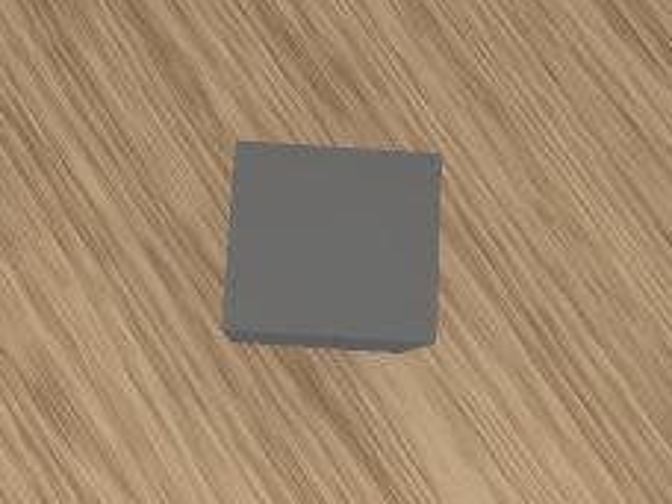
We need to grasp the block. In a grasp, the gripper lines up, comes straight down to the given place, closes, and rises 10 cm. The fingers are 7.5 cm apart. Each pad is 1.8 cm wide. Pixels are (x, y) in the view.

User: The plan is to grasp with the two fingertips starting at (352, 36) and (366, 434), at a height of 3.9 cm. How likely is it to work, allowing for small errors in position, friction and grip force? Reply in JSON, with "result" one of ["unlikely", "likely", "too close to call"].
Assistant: {"result": "likely"}
